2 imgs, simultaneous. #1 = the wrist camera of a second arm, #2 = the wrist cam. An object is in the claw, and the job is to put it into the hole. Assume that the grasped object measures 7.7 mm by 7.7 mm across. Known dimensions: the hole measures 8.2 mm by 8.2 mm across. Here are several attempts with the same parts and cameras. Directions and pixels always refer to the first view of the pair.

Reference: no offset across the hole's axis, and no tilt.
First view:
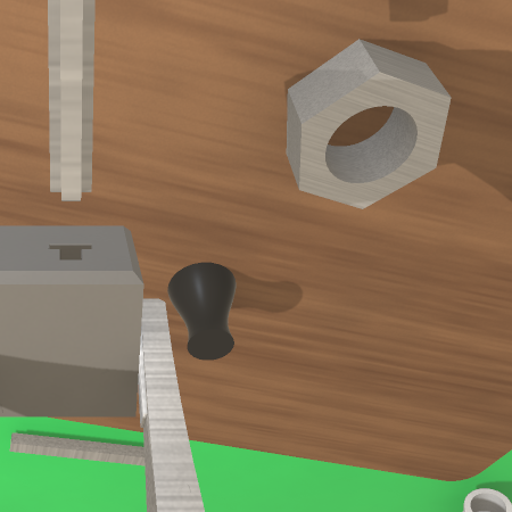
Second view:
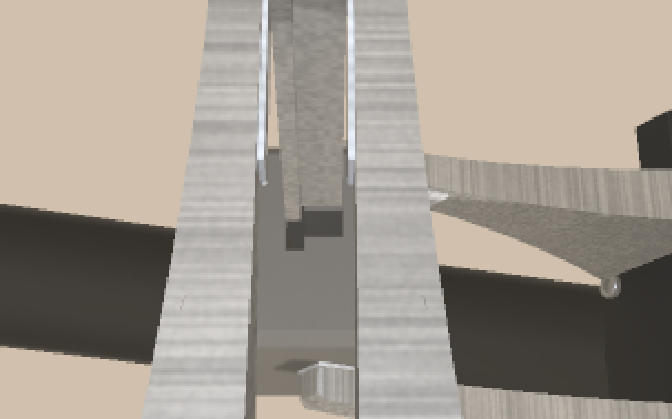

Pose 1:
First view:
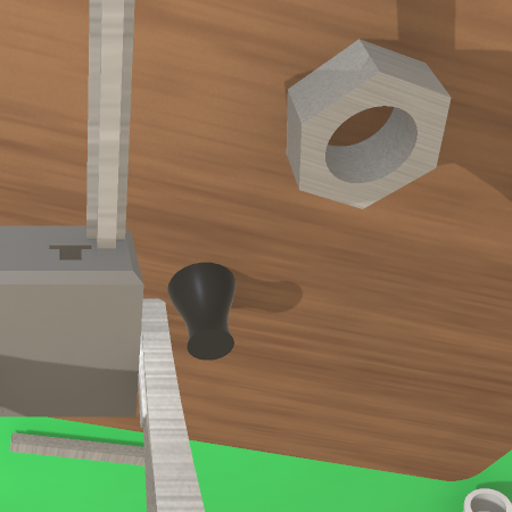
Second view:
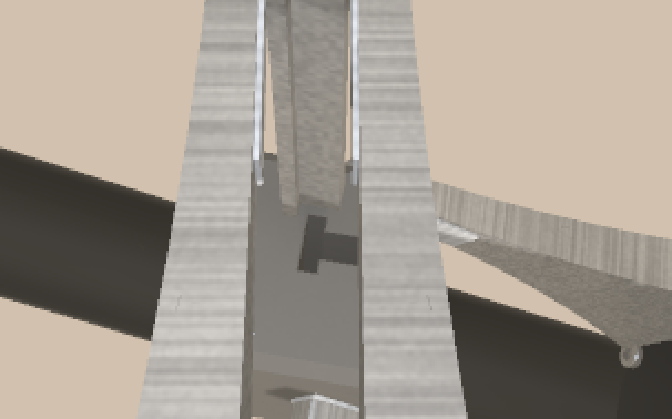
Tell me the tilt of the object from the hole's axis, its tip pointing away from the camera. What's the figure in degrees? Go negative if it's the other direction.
-3

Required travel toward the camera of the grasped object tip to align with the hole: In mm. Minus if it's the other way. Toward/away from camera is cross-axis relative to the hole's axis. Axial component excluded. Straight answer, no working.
4

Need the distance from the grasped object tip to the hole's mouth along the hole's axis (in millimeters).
0 mm

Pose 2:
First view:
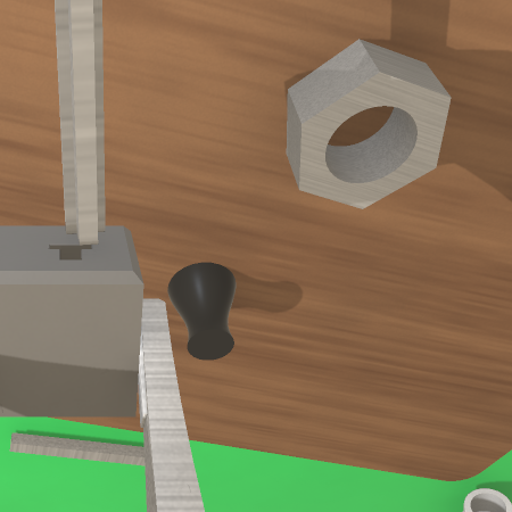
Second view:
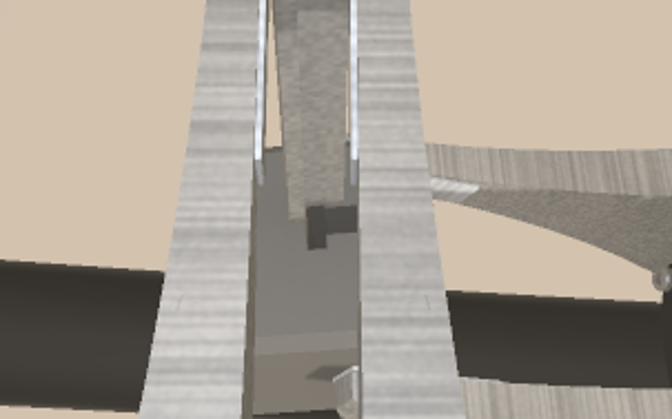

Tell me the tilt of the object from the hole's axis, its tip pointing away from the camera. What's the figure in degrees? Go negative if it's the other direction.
4

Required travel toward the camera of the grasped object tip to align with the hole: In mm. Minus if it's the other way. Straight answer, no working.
3

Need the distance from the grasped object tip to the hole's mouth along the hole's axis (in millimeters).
2 mm

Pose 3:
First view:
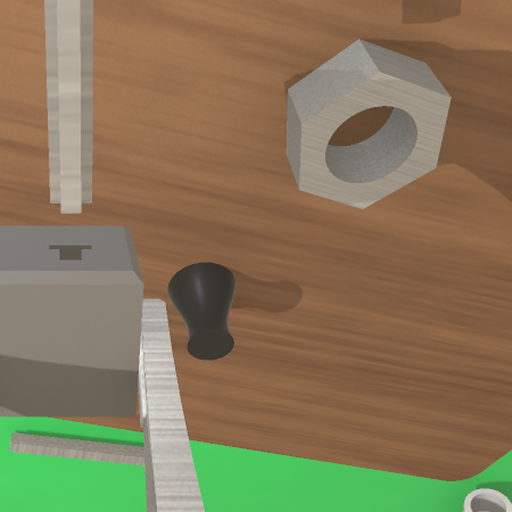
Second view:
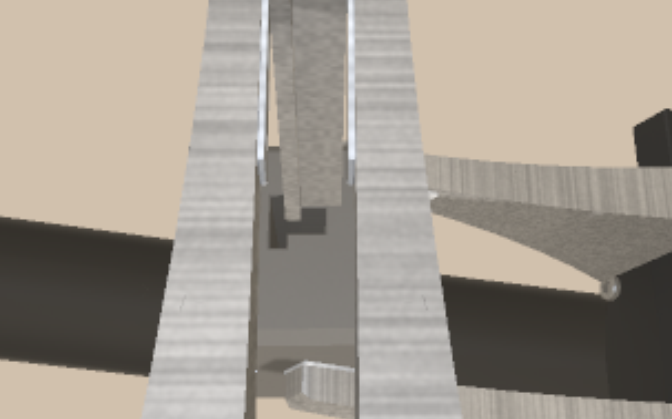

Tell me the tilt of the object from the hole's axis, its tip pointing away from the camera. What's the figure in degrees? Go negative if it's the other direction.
1

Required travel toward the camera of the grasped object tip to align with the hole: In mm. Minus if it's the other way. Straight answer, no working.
-3

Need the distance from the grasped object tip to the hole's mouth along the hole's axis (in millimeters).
10 mm
